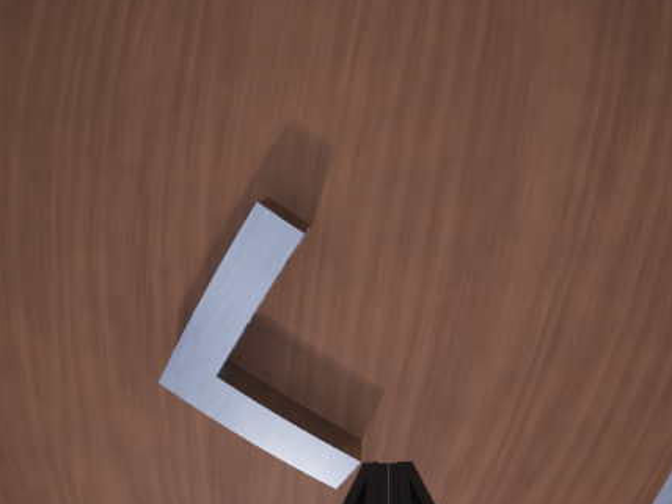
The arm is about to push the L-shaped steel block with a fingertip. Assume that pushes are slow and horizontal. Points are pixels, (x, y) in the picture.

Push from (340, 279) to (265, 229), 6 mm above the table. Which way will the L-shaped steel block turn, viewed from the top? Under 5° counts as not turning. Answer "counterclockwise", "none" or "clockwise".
counterclockwise
